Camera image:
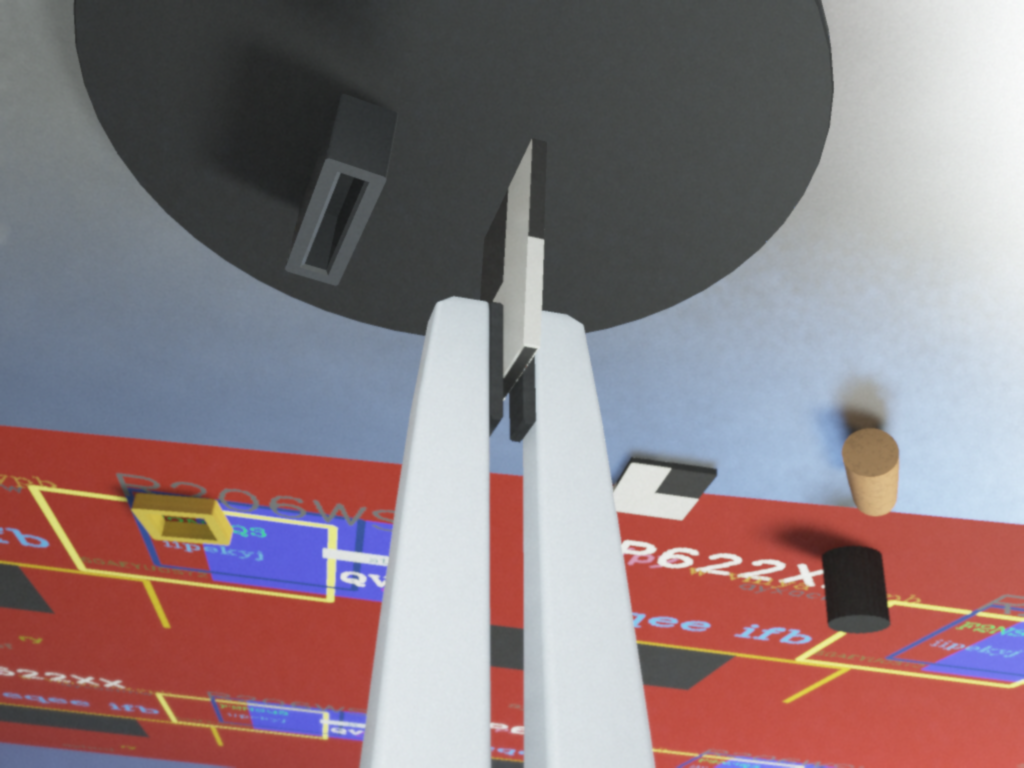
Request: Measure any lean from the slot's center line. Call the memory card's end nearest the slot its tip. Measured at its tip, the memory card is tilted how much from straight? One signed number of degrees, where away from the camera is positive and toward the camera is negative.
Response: -3°
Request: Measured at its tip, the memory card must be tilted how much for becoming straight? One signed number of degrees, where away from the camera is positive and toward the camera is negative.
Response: +3°
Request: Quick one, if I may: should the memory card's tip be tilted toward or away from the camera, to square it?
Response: Away
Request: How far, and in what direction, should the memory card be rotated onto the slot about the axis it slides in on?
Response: 6 degrees clockwise
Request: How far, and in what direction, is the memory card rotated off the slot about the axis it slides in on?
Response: 6 degrees counterclockwise
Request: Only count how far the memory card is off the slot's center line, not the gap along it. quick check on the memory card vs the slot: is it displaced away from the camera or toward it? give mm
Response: toward the camera, 23.8 mm
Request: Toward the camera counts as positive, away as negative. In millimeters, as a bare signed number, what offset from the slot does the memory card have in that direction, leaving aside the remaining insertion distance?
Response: 23.8
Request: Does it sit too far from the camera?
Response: No.
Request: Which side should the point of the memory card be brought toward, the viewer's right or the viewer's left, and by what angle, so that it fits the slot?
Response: The viewer's right, 2°
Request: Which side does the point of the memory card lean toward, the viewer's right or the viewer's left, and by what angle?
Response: The viewer's left, 2°
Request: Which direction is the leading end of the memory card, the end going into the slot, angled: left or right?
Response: left
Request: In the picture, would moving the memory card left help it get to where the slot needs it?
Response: Yes
